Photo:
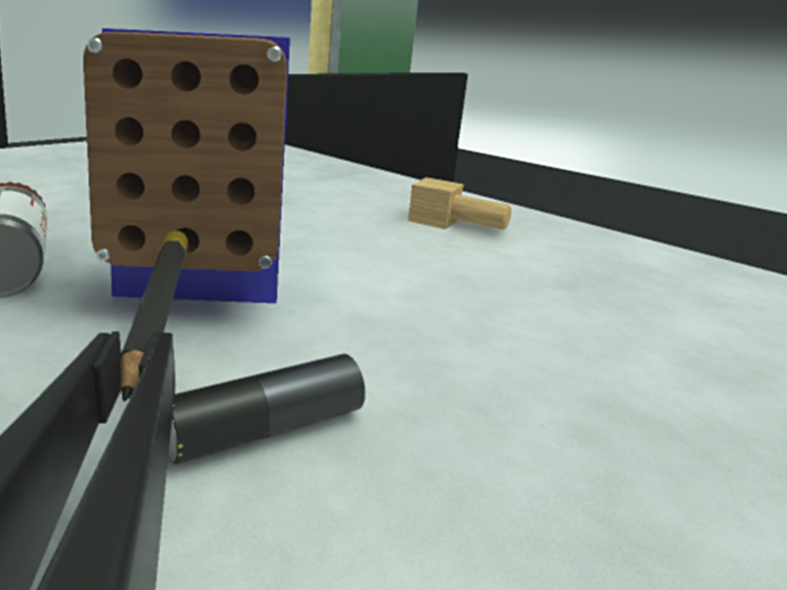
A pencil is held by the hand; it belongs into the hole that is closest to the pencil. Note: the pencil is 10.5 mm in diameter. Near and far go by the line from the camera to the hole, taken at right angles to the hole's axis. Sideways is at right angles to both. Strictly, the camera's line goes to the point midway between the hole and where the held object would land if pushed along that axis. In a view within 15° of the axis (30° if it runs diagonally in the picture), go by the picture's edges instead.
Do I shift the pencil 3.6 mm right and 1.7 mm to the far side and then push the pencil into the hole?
Not yet. Tilt the pencil's tail end 3° left, pivoting on its leading end. Then make that move, and slide it straight in.
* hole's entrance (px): [185, 240]
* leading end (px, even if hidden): [175, 241]
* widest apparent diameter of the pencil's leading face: 20 px
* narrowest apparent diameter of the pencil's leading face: 18 px
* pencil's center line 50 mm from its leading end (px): [158, 294]
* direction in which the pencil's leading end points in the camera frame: [-0.06, -0.29, 0.96]
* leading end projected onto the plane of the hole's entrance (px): [179, 234]
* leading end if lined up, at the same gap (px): [182, 248]
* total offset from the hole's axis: 4.0 mm
